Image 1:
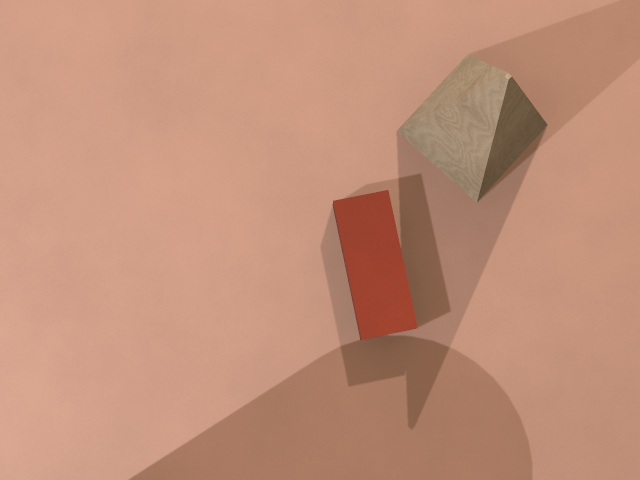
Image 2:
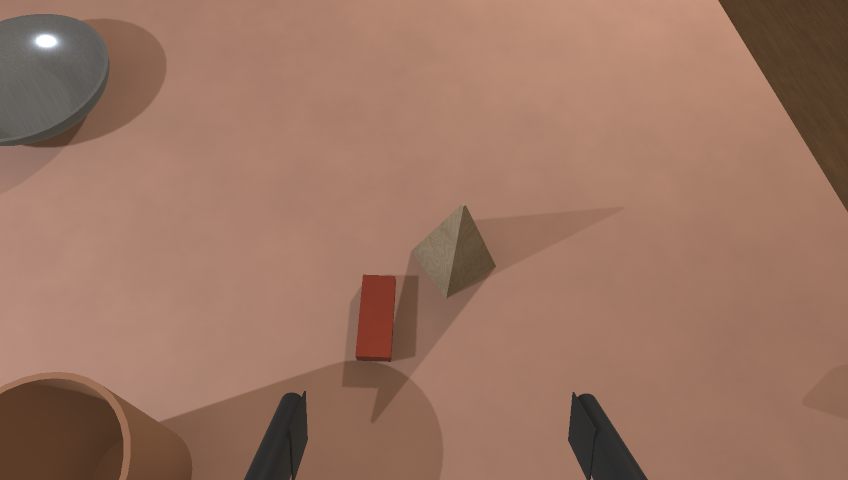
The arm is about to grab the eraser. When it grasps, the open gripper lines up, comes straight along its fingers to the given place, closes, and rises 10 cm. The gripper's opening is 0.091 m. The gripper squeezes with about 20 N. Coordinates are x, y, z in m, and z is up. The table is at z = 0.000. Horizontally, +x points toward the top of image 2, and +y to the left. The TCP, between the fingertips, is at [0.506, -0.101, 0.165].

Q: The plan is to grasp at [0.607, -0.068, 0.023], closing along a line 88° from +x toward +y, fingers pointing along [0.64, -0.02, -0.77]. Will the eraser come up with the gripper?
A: No.
